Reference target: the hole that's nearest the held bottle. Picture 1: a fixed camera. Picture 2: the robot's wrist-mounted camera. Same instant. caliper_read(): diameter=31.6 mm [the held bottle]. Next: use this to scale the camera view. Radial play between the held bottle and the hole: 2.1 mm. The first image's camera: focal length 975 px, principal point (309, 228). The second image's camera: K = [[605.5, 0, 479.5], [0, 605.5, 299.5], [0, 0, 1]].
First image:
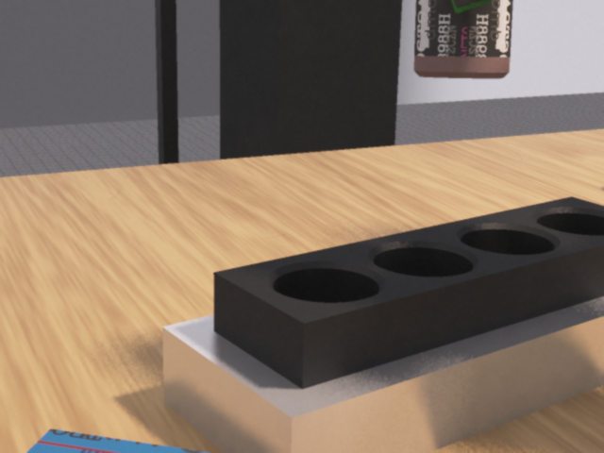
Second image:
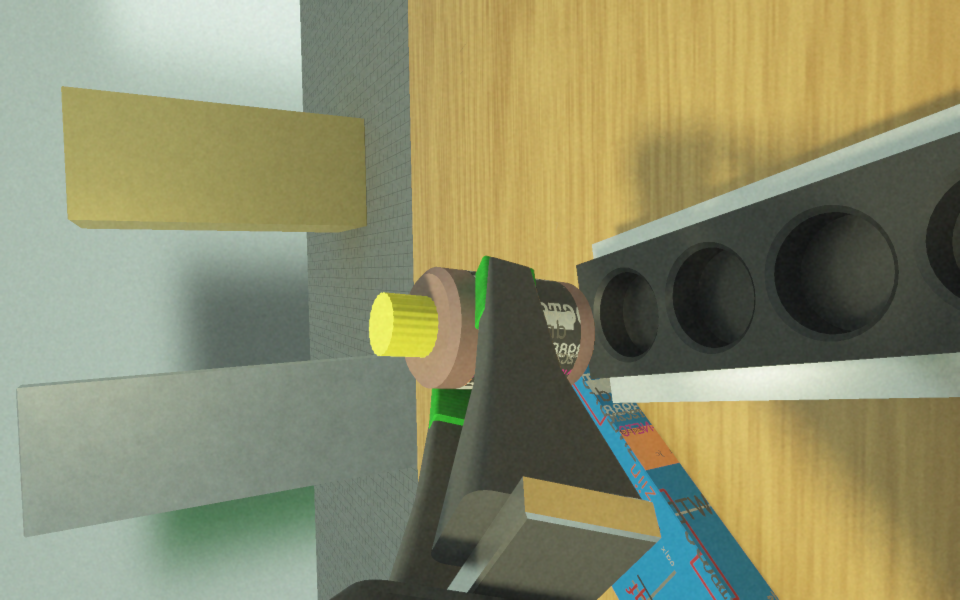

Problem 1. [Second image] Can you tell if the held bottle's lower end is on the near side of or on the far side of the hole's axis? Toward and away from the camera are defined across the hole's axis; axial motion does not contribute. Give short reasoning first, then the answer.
The second image: leading end at (563, 335), hole at (706, 297)
The first image: leading end at (460, 77), hole at (423, 257)
Let g be the gap along the axis, d the offset away from the second image's camera, and s the offset downward in the second image
s ≈ 9.1 mm
In the second image it looks 40.4 mm out along the axis: 0.66 g + 0.75 d - 0.02 s = 40.4
In the first image it looks 61.1 mm out along the axis: 0.95 g - 0.2 d - 0.25 s = 61.1
Solving: g = 65.9 mm, d = -3.9 mm
Answer: near side
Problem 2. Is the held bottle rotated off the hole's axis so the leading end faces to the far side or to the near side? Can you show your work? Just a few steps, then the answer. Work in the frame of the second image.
If it were straight, the held bottle would be seen about 54° from end-on
It's seen about 51° from end-on
Its back end leans 54 - 51 = 3° to the near side, so its leading end points to the far side
Answer: far side
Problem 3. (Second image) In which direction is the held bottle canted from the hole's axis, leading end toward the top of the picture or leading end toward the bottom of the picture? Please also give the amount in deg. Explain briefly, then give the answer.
Leading end at (563, 335)
50 mm back along its center line: (410, 325)
If it were straight, that would be at (405, 348)
The difference has a component of 22.1 px toward the top of the picture
At about 3.9 px/mm, that's 22.1 / 3.9 = 5.7 mm
Its back end leans asin(5.7 / 50) = 7° that way, so its leading end points toward the bottom of the picture
Answer: 7 degrees down
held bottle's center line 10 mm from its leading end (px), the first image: (462, 47)
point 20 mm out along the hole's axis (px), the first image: (426, 204)
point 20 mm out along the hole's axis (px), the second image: (665, 300)
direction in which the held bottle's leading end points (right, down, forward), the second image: [0.85, 0.08, 0.52]
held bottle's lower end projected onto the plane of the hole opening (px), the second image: (717, 323)
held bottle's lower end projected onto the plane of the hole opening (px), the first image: (447, 263)
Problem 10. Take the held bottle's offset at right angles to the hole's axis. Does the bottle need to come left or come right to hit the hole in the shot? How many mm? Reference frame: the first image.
Left, 8.8 mm
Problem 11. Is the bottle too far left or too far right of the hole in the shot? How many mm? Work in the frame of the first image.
Right, 8.8 mm
